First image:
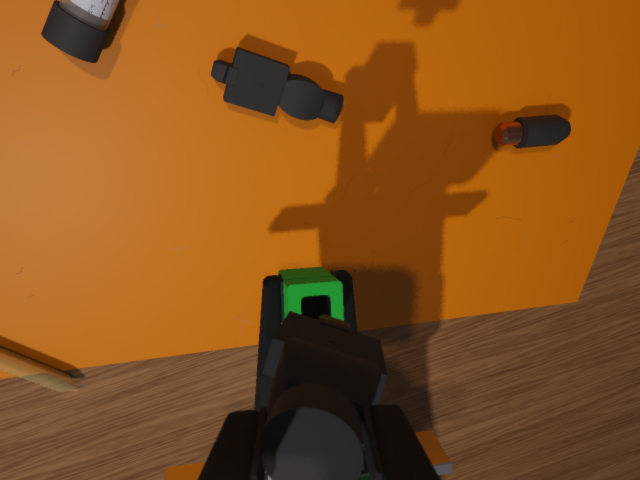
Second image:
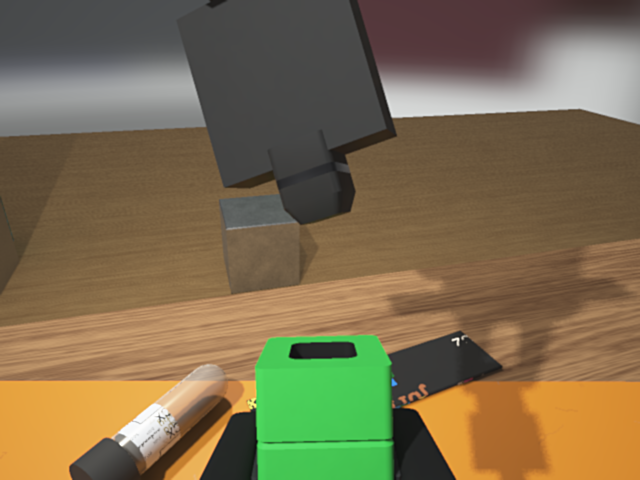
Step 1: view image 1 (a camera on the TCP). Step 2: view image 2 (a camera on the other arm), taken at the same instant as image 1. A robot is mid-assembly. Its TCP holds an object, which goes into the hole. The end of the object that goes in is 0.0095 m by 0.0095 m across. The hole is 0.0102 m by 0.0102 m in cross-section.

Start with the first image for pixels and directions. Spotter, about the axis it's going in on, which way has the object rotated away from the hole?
Clockwise
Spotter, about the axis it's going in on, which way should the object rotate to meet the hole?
Counterclockwise
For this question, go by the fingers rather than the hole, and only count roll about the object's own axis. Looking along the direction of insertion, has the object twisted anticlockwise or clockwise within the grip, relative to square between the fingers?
clockwise
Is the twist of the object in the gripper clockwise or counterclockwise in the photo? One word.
clockwise
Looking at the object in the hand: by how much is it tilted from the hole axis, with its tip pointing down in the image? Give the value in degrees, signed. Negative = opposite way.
1
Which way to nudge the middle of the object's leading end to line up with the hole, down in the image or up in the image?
up
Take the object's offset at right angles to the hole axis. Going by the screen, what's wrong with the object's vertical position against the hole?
It's low
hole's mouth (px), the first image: [316, 310]
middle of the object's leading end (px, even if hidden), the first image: [331, 330]
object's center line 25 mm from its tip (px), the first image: [327, 358]
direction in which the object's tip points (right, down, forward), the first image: [0.08, -0.06, 1.00]
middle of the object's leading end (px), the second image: [326, 218]
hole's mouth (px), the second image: [322, 349]
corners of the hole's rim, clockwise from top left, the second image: [291, 342], [353, 341], [358, 358], [287, 359]
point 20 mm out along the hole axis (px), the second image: [319, 220]
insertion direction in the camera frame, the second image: [0.03, 1.00, 0.01]
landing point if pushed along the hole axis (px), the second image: [329, 351]
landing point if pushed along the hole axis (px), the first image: [319, 313]
